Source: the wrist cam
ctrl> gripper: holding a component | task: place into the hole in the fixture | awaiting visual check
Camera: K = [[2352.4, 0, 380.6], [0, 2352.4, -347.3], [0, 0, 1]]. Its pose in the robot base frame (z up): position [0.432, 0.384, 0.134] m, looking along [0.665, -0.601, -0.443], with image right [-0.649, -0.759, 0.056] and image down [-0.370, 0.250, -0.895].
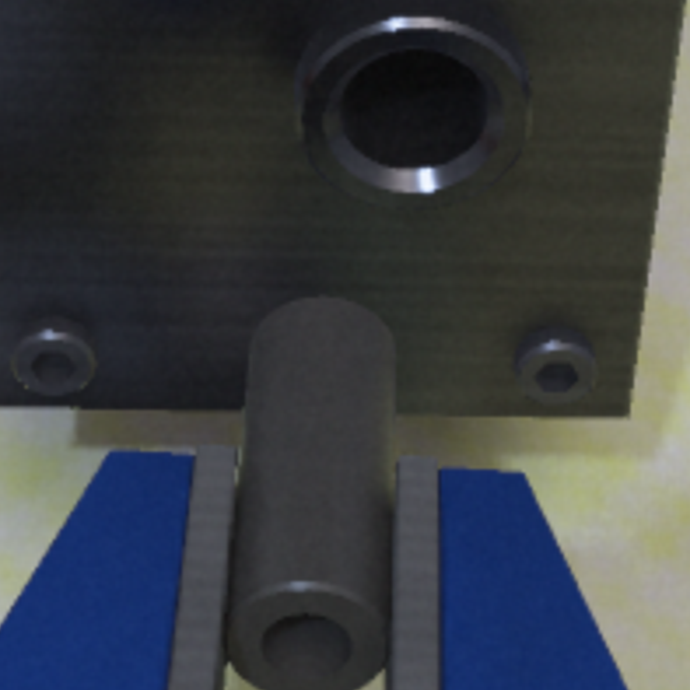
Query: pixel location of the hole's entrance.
(414, 120)
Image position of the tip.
(323, 353)
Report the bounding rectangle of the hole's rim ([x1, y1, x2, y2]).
[339, 58, 489, 179]
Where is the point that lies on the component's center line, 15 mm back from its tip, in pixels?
(311, 563)
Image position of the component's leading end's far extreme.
(326, 408)
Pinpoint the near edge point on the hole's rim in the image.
(412, 58)
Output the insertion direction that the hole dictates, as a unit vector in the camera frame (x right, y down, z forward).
[-0.03, -0.44, 0.90]
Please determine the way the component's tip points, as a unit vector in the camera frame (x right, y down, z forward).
[0.02, -0.44, 0.90]
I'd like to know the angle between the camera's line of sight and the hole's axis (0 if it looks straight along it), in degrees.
37.7
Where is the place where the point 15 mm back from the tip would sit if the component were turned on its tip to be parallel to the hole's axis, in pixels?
(325, 564)
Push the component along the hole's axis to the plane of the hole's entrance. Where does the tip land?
(321, 217)
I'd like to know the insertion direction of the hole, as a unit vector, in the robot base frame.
[0.78, -0.63, 0.00]
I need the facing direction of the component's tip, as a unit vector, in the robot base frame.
[0.75, -0.66, 0.00]
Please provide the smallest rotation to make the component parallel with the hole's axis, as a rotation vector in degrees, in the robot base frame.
[0, 0, 3]
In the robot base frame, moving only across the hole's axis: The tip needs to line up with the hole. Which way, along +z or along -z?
+z
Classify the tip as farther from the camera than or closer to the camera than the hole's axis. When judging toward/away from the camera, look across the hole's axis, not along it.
Farther
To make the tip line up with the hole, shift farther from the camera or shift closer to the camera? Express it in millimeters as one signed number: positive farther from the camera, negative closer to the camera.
-7
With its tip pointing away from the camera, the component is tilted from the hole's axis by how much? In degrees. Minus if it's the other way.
+0.3
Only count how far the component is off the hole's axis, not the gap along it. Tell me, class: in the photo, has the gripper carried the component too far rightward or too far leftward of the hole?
It has carried it too far leftward.
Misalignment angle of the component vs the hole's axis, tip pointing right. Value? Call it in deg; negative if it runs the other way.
+2.8
